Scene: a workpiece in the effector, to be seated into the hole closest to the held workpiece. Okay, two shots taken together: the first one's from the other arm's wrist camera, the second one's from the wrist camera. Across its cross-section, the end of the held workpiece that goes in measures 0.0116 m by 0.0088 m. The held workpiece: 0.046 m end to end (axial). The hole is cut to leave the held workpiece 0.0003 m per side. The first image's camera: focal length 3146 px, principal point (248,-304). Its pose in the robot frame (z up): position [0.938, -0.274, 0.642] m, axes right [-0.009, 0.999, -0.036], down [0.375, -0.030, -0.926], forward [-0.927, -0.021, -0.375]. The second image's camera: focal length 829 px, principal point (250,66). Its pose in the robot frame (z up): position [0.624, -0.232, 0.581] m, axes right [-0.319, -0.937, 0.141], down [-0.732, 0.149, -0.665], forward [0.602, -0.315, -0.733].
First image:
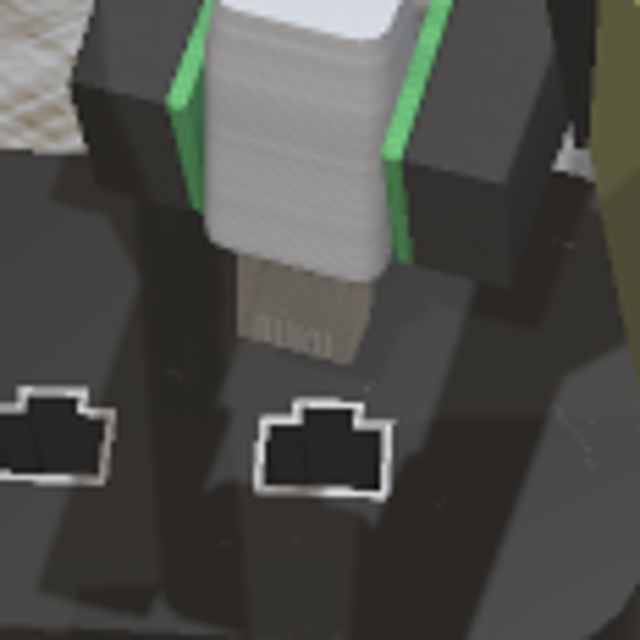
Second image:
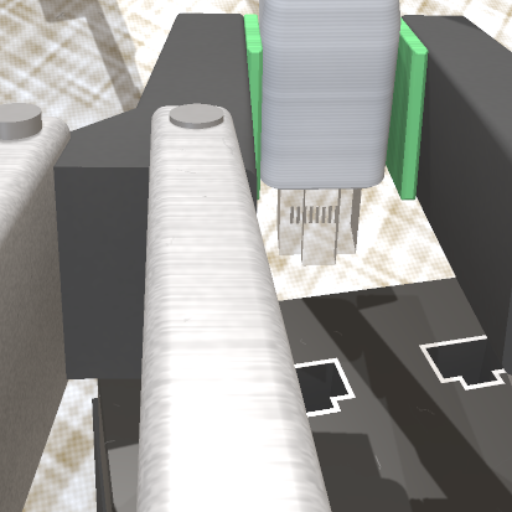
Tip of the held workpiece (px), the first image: (303,325)
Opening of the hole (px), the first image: (323,457)
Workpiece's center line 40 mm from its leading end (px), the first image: (311,35)
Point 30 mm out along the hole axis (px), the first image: (302,294)
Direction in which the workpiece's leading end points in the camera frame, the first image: [-0.01, 0.77, 0.63]
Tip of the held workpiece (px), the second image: (315,240)
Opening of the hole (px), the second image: (306,383)
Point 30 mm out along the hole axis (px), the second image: (321,235)
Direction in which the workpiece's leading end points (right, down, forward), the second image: [0.00, 0.85, 0.53]
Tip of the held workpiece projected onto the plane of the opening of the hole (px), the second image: (302,374)
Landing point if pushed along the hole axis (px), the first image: (322,474)
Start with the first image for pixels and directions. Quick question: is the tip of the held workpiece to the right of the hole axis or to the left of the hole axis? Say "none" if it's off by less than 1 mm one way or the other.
none
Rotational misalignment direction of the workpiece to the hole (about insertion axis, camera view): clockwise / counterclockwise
clockwise
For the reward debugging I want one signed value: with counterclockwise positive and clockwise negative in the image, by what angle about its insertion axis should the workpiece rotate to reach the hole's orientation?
13°
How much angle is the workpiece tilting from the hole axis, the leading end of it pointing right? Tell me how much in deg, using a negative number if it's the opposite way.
-6
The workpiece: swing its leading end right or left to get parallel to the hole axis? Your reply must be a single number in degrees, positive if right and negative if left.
6
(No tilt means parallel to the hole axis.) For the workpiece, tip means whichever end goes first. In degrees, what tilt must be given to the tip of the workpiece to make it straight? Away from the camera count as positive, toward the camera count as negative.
+6°
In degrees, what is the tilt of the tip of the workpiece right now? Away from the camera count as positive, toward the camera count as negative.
-6°
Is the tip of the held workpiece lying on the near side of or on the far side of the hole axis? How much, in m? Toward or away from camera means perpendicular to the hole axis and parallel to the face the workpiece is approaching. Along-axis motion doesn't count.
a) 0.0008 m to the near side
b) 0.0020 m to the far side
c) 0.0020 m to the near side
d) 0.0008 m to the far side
c
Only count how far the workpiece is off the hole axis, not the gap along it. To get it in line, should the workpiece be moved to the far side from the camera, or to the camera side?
To the far side from the camera, 2.0 mm.
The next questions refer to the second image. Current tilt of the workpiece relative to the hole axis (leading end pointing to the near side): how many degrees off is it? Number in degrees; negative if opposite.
-8
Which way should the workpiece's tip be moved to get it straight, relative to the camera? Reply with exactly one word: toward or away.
toward
